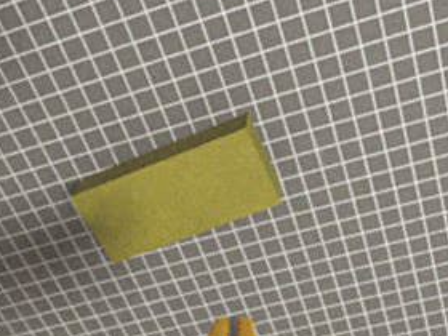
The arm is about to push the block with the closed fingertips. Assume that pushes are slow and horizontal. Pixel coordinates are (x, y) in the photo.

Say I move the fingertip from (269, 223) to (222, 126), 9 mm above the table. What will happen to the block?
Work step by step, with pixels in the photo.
In the photo, it goes mostly up.
The center of mass is at (179, 189).
The push's line passes right of the center of mass.
Pushing up, right of the center of mass, turns it counterclockwise.
Answer: It slides, and turns counterclockwise by about 45° (seen from above).
